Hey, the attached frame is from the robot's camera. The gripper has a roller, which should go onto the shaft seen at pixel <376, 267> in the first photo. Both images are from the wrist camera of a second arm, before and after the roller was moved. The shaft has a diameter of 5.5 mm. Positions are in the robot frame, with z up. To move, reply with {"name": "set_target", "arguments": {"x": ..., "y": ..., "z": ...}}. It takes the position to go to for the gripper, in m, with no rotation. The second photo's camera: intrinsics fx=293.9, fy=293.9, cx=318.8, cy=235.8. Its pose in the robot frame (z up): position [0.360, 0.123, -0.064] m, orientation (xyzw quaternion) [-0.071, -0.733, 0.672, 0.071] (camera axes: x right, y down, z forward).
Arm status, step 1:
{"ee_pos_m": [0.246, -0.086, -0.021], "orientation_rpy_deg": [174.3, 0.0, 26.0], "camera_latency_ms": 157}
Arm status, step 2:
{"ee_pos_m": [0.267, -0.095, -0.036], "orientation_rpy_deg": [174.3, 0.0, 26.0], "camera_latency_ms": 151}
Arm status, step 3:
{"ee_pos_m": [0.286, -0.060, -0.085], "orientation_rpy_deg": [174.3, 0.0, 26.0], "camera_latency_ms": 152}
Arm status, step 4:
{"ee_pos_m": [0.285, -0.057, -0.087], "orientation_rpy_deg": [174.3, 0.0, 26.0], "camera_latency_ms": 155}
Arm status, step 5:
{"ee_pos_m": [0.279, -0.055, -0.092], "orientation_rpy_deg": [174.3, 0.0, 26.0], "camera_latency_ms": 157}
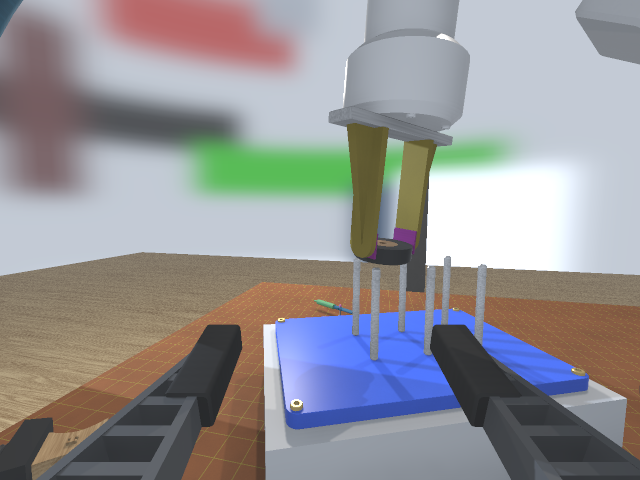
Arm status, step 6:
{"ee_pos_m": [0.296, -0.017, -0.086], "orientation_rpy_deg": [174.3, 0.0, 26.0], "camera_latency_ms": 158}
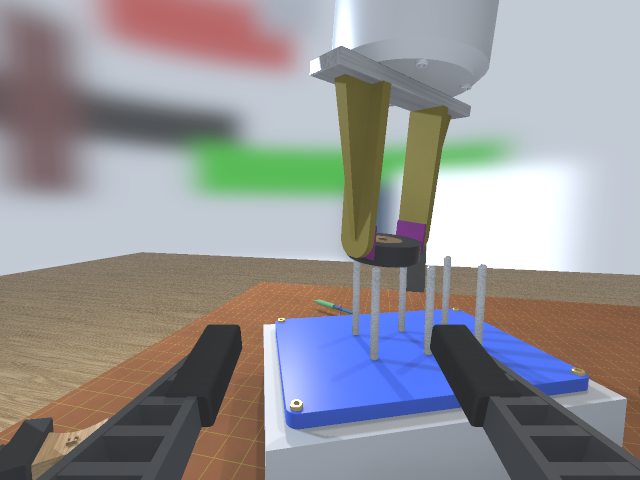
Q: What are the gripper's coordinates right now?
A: [0.296, -0.017, -0.086]
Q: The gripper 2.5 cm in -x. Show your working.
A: Now at [0.296, -0.017, -0.086]
Move by [-0.025, 0.000, 0.000]
x: 0.296 - 0.025 = 0.271
y: -0.017 + 0.000 = -0.017
z: -0.086 + 0.000 = -0.086
Answer: {"name": "set_target", "arguments": {"x": 0.271, "y": -0.017, "z": -0.086}}
